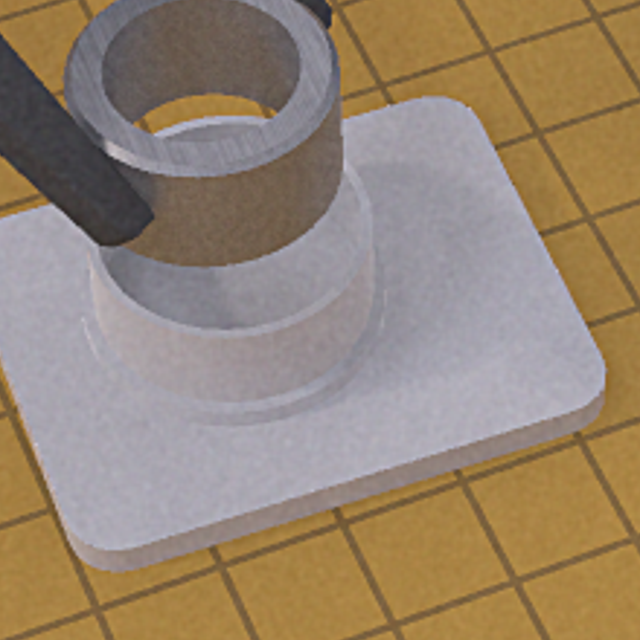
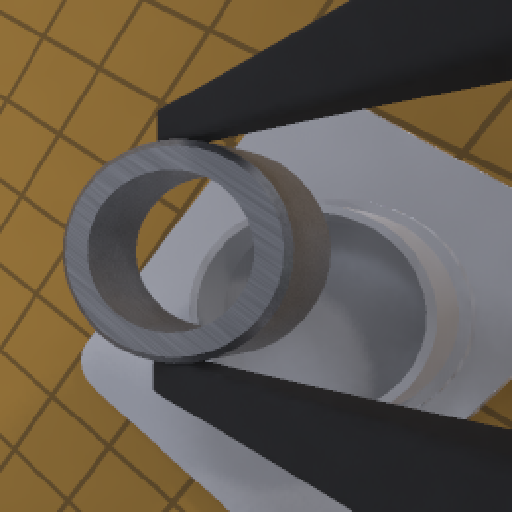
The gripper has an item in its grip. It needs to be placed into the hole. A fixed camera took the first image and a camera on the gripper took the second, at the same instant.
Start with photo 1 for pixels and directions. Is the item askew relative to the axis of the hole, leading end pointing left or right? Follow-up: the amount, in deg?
0°
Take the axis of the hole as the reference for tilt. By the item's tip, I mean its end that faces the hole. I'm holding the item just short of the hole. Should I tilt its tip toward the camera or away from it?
Away from the camera.
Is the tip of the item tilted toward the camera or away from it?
toward
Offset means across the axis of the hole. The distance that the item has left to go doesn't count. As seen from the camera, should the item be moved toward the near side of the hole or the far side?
far
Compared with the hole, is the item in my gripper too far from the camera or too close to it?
It's too close to the camera.
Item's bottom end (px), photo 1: (209,165)
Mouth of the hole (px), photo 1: (228,223)
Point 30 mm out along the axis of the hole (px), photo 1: (219,95)
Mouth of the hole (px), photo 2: (302,312)
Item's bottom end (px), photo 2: (210,251)
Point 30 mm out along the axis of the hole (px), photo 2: (245,315)
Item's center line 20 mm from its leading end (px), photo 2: (165,251)
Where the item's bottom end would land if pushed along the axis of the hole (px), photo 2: (269,255)
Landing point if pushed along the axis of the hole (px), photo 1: (219,290)
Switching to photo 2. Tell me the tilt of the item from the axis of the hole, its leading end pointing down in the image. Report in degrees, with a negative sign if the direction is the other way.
-1
